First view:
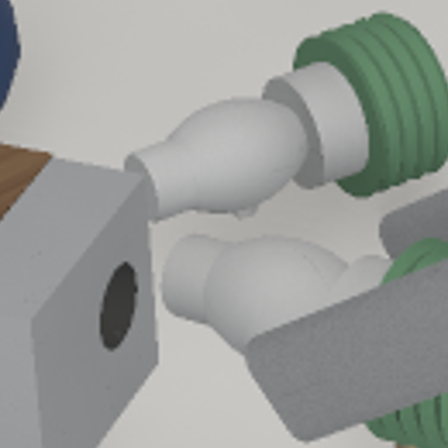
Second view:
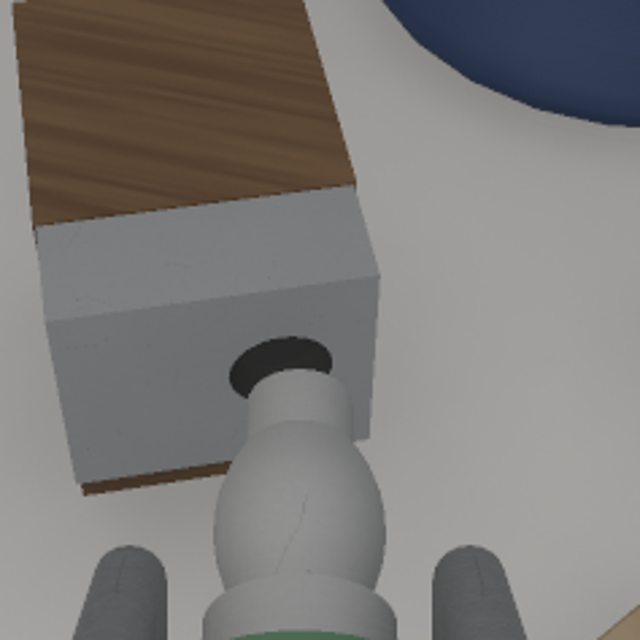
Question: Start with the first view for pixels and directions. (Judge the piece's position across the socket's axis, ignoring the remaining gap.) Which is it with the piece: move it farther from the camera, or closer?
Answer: Move it farther from the camera, 4.8 mm.
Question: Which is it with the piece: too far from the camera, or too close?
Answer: Too close to the camera, 4.8 mm.
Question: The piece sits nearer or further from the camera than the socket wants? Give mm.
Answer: Nearer, 4.8 mm.
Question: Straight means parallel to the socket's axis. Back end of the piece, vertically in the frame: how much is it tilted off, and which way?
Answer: 4°, down
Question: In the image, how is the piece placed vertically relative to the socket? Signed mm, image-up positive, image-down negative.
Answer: +6.8 mm
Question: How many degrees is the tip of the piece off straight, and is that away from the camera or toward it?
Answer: 10°, away from the camera
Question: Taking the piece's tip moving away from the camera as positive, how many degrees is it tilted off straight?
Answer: 10°
